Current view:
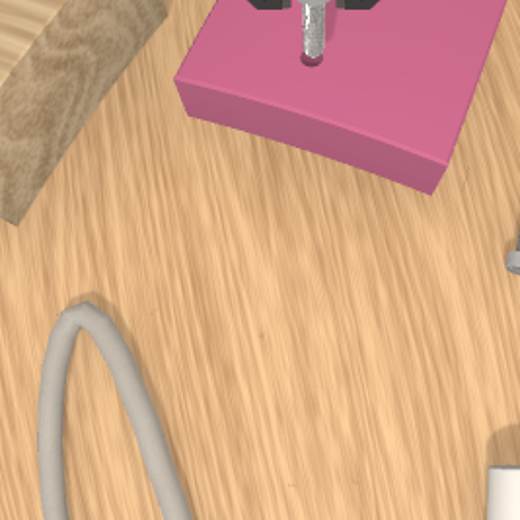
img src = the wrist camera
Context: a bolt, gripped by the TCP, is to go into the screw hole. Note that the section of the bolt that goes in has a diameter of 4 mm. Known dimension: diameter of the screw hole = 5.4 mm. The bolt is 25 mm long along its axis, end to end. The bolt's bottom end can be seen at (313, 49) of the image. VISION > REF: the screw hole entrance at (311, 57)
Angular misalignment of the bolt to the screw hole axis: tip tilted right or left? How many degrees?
1° right
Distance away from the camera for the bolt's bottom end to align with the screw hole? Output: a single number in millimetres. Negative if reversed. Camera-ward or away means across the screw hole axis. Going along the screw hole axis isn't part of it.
13.1
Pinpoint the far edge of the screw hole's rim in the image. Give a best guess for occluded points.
(311, 48)
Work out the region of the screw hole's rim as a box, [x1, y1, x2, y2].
[300, 49, 323, 66]
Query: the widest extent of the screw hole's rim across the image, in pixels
23
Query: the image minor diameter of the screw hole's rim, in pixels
18
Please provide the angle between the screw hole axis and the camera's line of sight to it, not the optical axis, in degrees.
33
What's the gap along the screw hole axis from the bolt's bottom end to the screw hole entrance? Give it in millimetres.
23.0 mm
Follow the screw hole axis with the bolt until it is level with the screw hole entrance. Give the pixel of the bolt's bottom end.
(312, 103)
